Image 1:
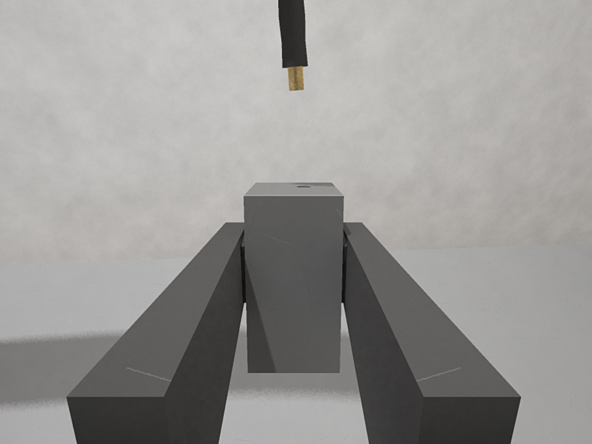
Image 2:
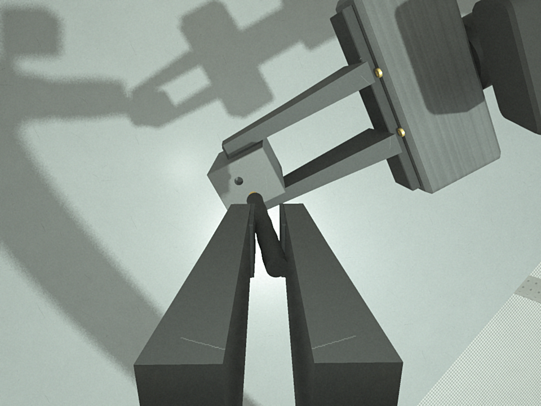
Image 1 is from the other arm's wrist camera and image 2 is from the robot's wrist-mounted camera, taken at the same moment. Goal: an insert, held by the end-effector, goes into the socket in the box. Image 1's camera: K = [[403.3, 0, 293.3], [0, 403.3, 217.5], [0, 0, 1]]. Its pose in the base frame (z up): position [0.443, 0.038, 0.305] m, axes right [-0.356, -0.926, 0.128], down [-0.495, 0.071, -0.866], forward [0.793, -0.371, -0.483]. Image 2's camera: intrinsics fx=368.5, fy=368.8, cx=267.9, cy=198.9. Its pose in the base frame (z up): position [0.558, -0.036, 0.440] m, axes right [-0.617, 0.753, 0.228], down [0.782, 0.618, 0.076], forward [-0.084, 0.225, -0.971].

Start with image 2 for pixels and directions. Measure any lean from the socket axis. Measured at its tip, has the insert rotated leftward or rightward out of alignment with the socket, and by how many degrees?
Leftward, 8°

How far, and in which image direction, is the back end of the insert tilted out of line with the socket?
8° to the right

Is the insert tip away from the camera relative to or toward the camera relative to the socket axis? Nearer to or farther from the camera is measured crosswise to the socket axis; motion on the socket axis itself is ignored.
Toward

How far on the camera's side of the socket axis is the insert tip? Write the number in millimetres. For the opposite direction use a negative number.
3
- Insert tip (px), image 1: (296, 90)
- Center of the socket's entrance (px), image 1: (303, 186)
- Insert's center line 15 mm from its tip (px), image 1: (292, 30)
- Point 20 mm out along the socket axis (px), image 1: (304, 119)
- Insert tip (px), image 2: (253, 195)
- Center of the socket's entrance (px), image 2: (238, 181)
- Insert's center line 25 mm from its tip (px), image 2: (260, 217)
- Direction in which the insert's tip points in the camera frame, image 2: [-0.15, -0.34, 0.93]
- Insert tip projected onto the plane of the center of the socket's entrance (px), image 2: (255, 178)
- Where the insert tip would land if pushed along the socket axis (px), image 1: (296, 189)
